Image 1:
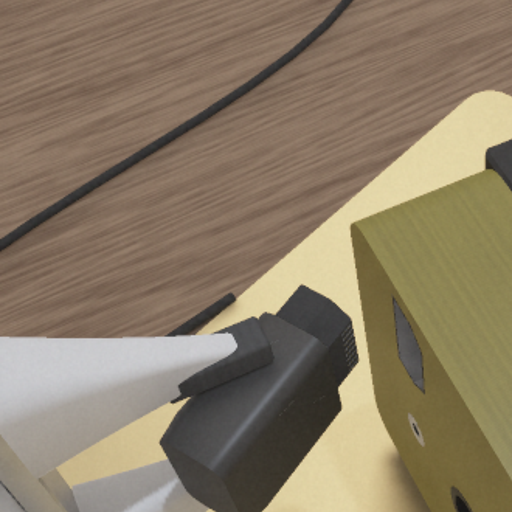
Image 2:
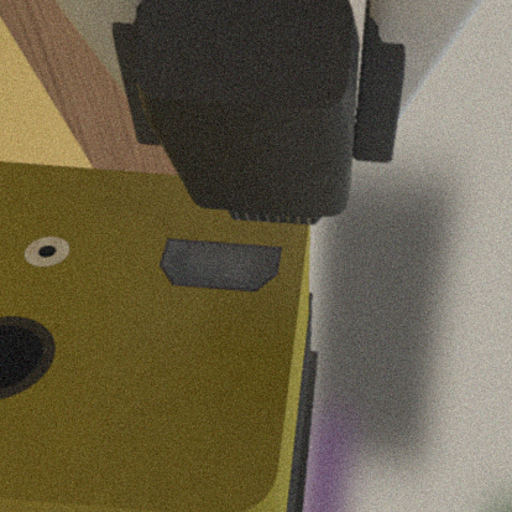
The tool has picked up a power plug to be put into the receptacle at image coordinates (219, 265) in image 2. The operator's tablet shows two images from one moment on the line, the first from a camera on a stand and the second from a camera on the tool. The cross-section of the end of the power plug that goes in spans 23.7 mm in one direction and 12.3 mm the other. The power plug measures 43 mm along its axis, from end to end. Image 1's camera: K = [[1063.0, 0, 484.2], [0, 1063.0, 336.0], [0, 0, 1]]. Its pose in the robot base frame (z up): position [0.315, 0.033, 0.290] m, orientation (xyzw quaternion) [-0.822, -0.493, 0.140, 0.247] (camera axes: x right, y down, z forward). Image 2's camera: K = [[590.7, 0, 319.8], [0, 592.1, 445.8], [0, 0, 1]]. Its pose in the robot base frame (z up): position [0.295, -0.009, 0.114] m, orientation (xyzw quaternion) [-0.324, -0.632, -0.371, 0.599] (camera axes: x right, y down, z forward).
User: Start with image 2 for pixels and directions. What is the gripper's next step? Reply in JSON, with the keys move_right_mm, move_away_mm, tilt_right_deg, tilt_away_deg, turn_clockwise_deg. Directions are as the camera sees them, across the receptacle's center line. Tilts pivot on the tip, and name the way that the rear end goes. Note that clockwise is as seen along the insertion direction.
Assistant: {"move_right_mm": -13.1, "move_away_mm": -3.2, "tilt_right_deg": 7, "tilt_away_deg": 30, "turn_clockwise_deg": 0}
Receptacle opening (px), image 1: (409, 350)
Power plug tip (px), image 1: (332, 327)
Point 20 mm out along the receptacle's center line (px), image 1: (327, 386)
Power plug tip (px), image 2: (276, 192)
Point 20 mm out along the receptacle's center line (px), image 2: (207, 182)
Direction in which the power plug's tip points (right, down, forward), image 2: [0.02, 0.01, 1.00]
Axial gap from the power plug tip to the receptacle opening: 14.8 mm
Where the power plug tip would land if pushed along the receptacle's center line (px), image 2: (278, 251)
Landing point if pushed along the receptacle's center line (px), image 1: (395, 300)
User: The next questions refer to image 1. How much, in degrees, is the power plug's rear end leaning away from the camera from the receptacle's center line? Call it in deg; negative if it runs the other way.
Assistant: -16
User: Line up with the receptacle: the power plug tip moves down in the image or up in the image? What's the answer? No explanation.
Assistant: Down
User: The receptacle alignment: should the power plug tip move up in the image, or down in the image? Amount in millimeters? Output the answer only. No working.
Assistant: Down, 11.3 mm
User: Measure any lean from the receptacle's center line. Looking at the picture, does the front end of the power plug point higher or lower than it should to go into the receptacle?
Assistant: higher
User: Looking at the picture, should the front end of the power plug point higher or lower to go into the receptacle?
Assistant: lower
